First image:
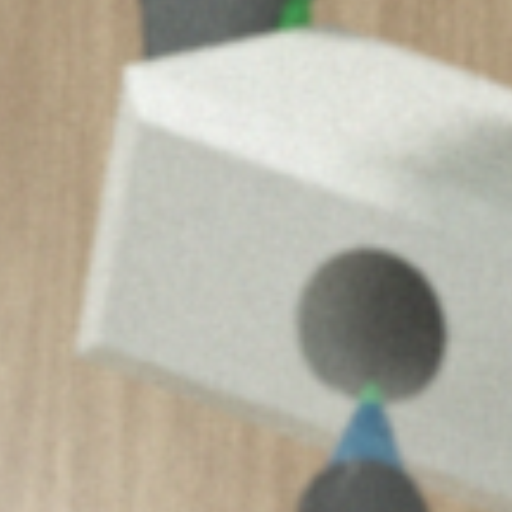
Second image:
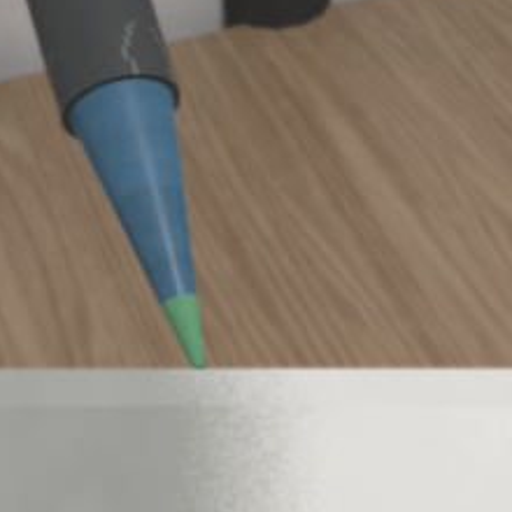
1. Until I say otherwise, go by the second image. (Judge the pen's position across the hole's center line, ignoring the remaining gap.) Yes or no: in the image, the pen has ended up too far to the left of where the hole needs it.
Yes

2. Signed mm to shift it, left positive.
-1.0 mm

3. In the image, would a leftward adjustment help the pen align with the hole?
No

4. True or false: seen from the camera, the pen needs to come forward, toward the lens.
True

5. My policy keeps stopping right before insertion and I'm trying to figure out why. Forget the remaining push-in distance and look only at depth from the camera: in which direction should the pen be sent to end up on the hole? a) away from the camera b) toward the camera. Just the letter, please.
b

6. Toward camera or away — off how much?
3.2 mm away from the camera.

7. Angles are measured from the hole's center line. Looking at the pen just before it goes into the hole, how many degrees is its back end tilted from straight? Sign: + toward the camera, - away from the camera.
-10°

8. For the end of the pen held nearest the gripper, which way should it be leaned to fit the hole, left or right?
right

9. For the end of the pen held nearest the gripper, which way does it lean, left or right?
left

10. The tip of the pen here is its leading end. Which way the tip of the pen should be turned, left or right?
It should be turned to the left.
